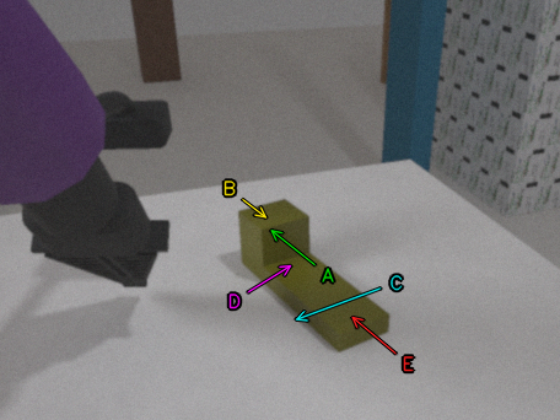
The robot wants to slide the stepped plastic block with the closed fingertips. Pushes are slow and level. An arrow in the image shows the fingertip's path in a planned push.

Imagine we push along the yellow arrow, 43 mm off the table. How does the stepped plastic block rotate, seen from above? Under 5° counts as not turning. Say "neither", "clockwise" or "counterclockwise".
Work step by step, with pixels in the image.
The push goes from (242, 199) to (265, 217).
In the image, it goes mostly right.
The center of mass is at (296, 266). Projected to the push's height, it's at (295, 240).
The push's line passes through the center of mass.
Pushing right, through the center of mass, slides it with almost no turn.
Answer: neither
